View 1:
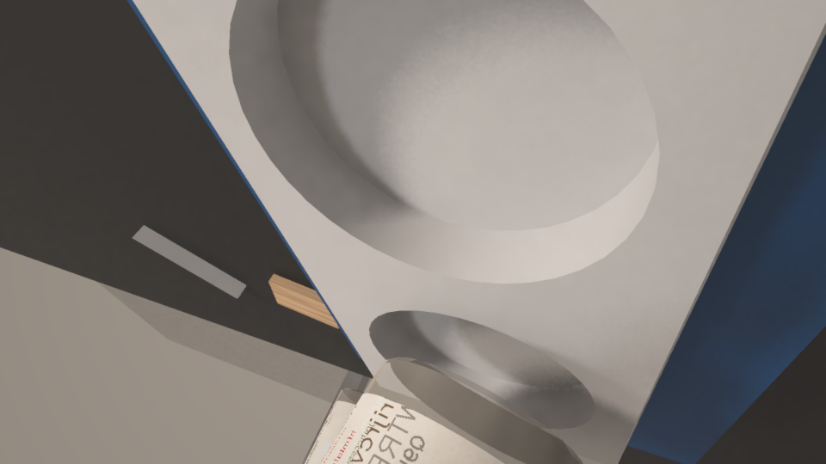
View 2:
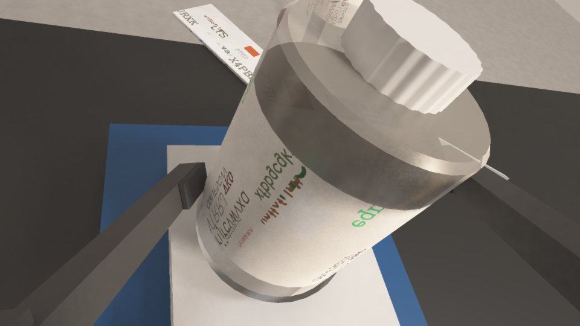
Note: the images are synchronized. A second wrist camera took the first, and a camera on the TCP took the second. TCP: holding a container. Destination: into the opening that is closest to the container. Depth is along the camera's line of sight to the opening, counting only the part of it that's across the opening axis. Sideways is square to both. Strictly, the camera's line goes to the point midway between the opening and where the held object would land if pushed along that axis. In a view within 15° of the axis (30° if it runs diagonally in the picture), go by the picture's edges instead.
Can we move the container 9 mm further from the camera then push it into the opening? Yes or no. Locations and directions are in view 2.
No. Swing the container's tail end 6° to the left and 7° nearer to the camera, pivoting on its leading end. Then make that move, and guide it straight in.

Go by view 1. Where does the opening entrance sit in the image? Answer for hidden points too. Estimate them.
(473,375)

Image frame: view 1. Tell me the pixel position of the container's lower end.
(479,417)

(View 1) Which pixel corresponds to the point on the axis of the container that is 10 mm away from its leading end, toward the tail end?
(464,449)

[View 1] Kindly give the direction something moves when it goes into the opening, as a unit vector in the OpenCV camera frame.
[0.38, -0.75, 0.54]

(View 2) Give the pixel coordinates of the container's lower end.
(270,221)

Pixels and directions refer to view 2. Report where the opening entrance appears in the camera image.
(275,222)

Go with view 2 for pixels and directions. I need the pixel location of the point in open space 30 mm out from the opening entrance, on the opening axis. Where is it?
(293,191)

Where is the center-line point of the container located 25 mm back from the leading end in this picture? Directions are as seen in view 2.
(295,191)

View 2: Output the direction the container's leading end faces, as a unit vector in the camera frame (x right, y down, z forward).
[-0.42, 0.59, 0.69]

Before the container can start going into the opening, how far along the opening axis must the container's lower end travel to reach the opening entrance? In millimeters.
14 mm

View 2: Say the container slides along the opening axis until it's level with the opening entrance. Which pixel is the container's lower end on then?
(263,234)

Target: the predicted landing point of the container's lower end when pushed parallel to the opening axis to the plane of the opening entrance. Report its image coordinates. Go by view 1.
(493,374)

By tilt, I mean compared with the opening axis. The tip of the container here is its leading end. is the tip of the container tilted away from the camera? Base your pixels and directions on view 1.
no

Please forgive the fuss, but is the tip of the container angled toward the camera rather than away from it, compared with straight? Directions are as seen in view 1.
Yes

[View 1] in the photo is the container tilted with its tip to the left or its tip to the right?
right

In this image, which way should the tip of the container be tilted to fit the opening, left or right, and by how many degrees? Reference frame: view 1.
Left, 8 degrees

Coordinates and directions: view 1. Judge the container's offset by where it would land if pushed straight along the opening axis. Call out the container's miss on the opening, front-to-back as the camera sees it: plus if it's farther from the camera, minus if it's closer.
-7 mm

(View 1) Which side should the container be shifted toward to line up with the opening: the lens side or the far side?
the far side
